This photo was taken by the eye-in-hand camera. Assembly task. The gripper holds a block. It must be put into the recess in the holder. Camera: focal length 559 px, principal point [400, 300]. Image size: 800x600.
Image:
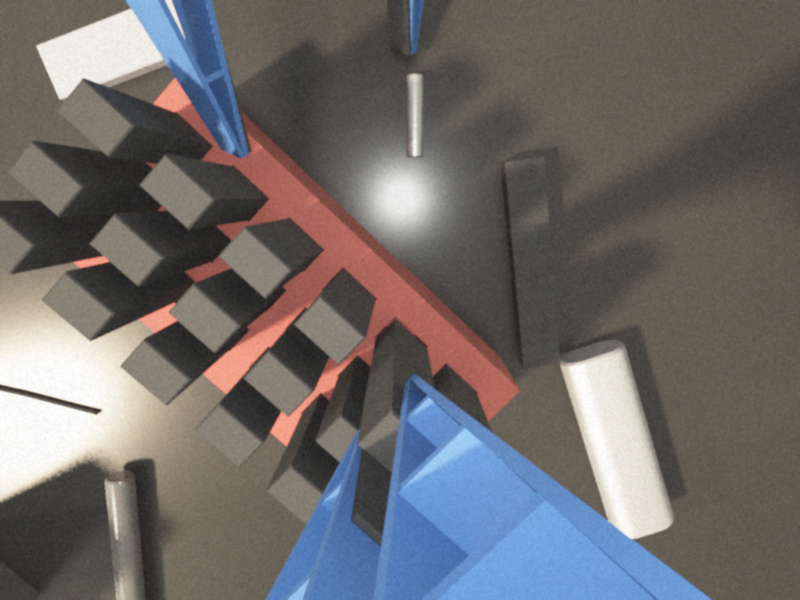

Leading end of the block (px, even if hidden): [401, 343]
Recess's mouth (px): [401, 342]
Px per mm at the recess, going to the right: 2.7
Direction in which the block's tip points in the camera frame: [0.00, -0.18, 0.98]
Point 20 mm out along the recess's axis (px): [401, 357]
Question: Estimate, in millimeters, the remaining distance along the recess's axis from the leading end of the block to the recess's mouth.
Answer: Hard to tell when looking along the axis: about 0 to 6 mm. A look from the side would help.
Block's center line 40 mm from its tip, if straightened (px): [401, 378]
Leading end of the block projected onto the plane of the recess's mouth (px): [401, 342]
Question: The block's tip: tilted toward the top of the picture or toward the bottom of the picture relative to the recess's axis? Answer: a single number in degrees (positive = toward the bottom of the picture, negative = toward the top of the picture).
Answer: 0
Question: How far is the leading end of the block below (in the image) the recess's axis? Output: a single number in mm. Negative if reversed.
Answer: 0.0
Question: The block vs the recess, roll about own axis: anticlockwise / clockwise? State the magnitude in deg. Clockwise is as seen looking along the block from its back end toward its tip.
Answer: 0°
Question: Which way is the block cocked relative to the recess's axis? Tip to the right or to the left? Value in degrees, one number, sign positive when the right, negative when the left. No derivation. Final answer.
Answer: 0
